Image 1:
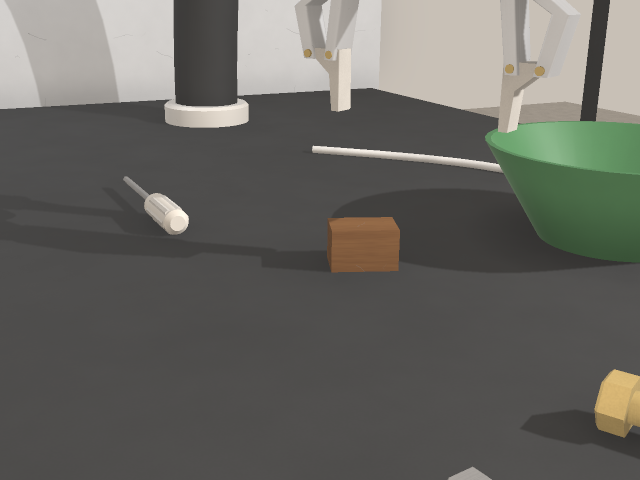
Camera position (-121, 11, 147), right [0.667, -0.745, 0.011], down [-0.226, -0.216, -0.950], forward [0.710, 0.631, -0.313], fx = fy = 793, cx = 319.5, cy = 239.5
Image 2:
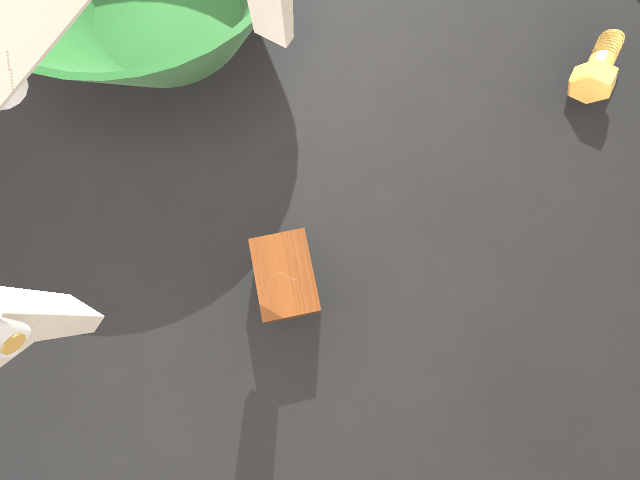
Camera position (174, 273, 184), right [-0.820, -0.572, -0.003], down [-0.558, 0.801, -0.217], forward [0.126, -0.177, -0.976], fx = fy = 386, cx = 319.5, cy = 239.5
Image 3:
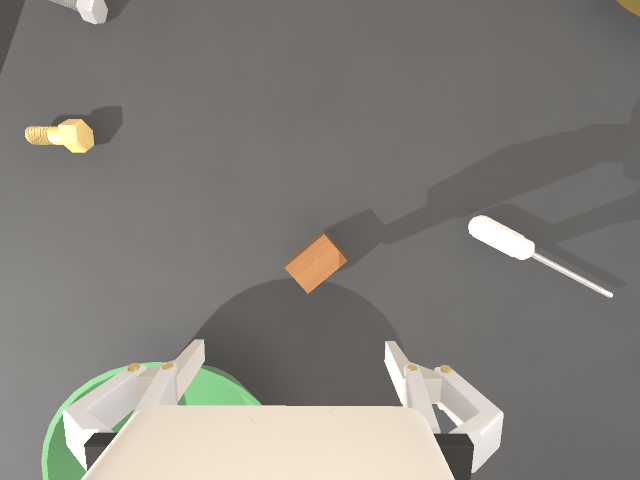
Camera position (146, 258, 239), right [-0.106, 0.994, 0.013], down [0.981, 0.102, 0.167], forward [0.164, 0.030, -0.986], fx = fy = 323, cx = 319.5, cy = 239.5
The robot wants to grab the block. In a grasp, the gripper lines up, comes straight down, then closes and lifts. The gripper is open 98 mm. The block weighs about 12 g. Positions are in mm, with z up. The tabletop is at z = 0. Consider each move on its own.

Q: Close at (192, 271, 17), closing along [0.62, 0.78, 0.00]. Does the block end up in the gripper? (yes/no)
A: yes

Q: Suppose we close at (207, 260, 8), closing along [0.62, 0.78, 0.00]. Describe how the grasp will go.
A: It's held firmly, and lifts cleanly.

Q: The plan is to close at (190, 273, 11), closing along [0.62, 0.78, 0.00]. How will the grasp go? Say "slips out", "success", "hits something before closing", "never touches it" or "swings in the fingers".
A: success

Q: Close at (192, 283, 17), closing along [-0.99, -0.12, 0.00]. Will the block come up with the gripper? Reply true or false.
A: false

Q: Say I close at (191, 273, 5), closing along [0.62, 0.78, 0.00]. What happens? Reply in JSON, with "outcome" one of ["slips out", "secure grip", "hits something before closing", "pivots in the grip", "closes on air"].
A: {"outcome": "secure grip"}

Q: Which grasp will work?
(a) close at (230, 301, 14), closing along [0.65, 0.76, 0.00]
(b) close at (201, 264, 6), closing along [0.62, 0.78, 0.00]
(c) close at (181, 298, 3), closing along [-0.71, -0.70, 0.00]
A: (b)
